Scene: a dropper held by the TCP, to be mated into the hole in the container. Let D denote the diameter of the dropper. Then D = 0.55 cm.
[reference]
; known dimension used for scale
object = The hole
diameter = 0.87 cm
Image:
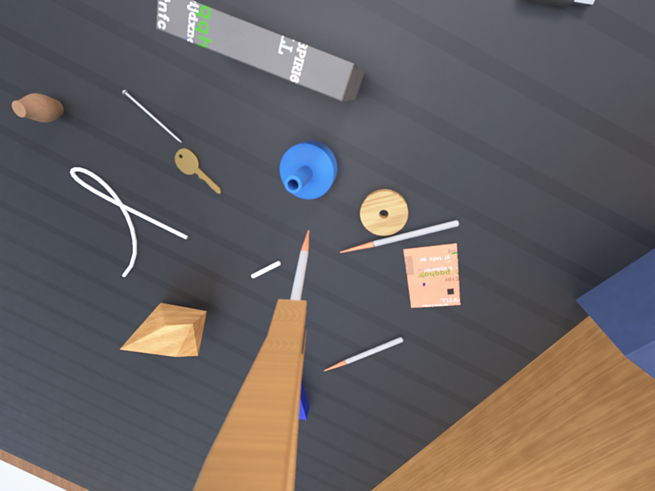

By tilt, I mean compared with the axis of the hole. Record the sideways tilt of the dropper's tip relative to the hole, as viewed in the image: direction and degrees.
Left, 9.2°
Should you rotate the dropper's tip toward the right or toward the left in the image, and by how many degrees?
Toward the right, 9.2°
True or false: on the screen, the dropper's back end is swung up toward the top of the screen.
False
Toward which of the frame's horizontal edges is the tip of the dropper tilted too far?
Toward the top edge
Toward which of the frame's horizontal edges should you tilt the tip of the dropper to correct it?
Toward the bottom edge
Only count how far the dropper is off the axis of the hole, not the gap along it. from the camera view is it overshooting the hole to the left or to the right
to the right
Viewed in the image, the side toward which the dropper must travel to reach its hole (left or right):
Left
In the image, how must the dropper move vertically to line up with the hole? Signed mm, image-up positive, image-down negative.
+36.1 mm
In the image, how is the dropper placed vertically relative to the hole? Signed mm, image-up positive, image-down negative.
-36.1 mm
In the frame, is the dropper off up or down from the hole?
down
